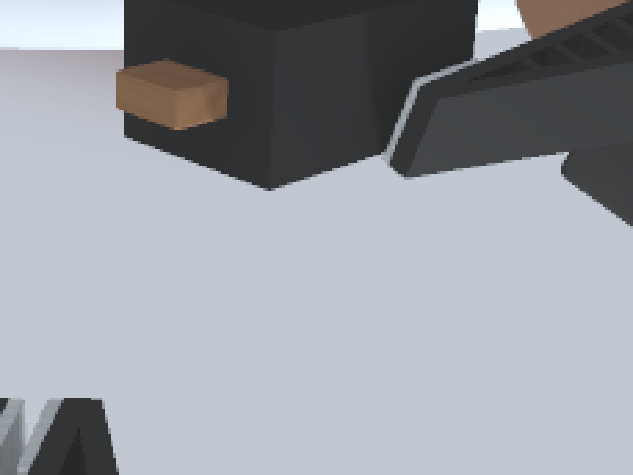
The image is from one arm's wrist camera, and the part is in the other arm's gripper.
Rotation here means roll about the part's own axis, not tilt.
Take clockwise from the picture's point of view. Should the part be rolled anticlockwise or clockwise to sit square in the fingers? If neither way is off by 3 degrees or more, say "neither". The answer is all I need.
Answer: Clockwise

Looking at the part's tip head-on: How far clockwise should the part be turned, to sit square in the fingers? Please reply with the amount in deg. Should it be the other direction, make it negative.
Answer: 20

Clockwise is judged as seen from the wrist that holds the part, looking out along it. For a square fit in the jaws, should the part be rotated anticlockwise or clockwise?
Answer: Anticlockwise
